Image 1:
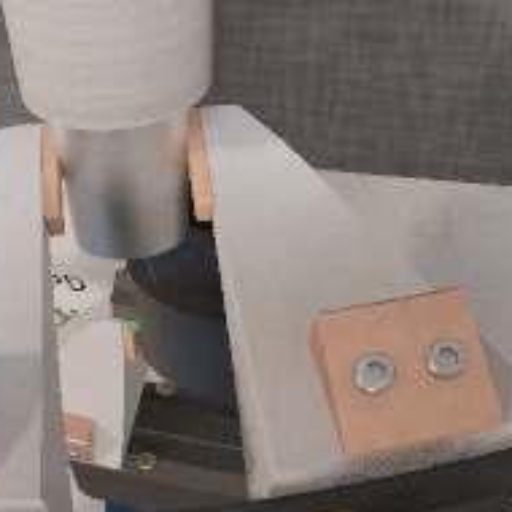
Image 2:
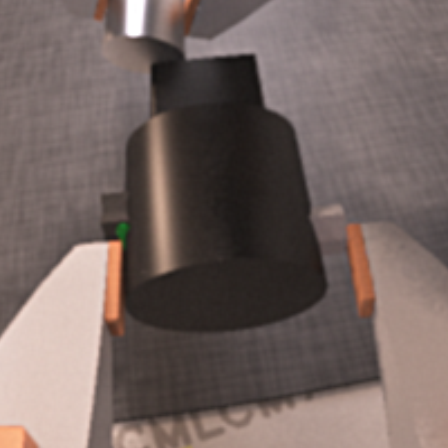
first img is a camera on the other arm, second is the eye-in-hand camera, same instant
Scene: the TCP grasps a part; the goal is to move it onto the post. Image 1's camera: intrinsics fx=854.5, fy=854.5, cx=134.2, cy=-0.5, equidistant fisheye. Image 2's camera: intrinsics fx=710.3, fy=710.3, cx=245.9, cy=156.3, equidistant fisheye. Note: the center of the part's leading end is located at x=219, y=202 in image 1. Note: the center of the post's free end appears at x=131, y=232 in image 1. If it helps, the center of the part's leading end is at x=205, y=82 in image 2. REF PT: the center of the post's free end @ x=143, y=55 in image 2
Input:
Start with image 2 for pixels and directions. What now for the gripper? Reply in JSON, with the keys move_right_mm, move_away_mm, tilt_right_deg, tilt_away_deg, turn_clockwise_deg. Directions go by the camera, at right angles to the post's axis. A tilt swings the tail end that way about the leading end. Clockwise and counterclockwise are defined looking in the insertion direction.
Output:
{"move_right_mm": -13.5, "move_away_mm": -7.8, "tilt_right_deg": -1, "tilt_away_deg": 0, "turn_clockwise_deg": 19}
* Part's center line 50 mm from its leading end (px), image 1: x=218, y=335
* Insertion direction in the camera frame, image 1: [-0.05, -0.76, -0.65]
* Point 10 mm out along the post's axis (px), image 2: x=142, y=85
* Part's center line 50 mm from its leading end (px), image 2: x=223, y=269
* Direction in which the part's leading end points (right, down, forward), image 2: [-0.10, -0.73, 0.68]
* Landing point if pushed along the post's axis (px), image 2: x=205, y=81
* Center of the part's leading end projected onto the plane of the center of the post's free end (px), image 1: x=219, y=201
